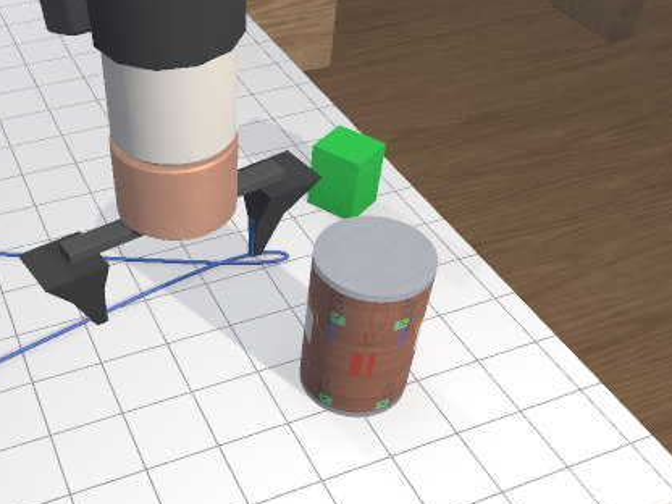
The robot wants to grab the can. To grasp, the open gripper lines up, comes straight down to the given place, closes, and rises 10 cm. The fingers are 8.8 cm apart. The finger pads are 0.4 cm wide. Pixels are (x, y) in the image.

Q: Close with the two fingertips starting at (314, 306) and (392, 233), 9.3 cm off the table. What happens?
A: It's held firmly, and lifts cleanly.
